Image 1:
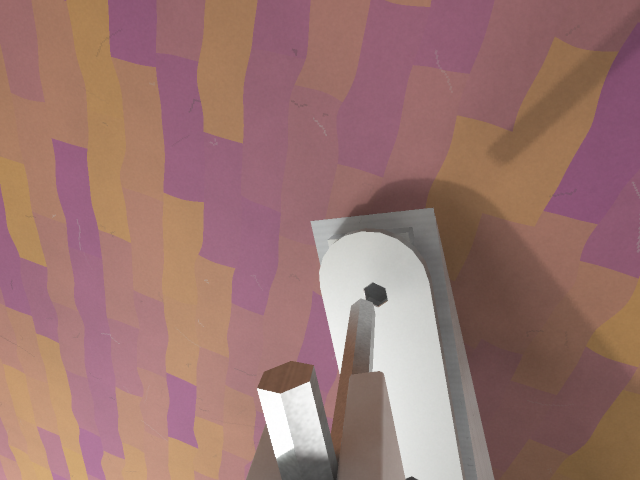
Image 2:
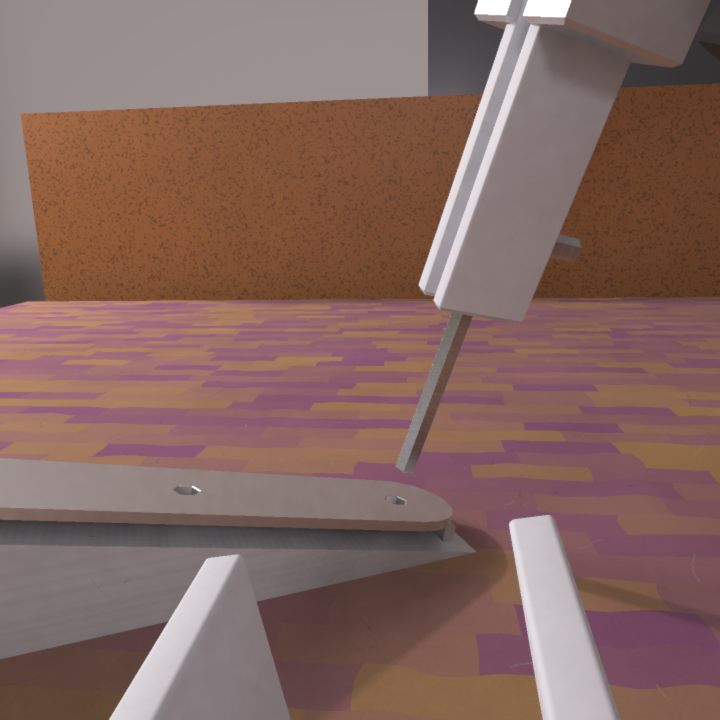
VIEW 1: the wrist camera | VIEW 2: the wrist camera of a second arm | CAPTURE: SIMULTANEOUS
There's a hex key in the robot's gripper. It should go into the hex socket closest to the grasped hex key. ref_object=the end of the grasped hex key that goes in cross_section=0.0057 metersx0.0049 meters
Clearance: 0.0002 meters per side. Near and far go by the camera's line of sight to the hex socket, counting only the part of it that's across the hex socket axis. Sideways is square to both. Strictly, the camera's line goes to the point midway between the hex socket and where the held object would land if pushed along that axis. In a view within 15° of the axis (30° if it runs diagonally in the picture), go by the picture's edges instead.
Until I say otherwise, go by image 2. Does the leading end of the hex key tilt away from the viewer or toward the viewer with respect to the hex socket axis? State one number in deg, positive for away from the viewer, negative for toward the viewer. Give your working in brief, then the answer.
If it were straight, the hex key would be seen about 73° from end-on
It's seen about 59° from end-on
Its back end leans 73 - 59 = 14° toward the viewer, so its leading end points away from the viewer
Answer: 14

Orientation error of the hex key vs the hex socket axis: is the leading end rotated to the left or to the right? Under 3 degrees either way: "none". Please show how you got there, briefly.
Leading end at (404, 467)
30 mm back along its center line: (441, 369)
If it were straight, that would be at (428, 357)
The difference has a component of 15.3 px to the right
At about 3.98 px/mm, that's 15.3 / 3.98 = 3.8 mm
Its back end leans asin(3.8 / 30) = 7° that way, so its leading end points to the left
Answer: Left

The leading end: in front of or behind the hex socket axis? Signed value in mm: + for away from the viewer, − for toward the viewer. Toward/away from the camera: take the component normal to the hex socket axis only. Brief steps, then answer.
Image 2: leading end at (404, 467), hex socket at (395, 500)
Image 1: leading end at (363, 309), hex socket at (375, 294)
Let g be the gap along the axis, d the offset away from image 2's camera, and s the offset to the right in image 2
s ≈ 0.6 mm
In image 2 it looks 8.7 mm out along the axis: 0.94 g + 0.34 d = 8.7
In image 1 it looks -0.4 mm across the axis (right is positive): -0.97 d - 0.24 s = -0.4
Solving: g = 9.2 mm, d = 0.3 mm
Answer: 0.3
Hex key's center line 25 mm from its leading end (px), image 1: (357, 368)
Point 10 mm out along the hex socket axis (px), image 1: (362, 313)
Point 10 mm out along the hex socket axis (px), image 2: (403, 464)
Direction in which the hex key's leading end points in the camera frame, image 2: [-0.28, 0.88, 0.39]
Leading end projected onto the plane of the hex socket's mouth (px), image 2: (397, 500)
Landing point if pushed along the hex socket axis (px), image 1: (375, 292)
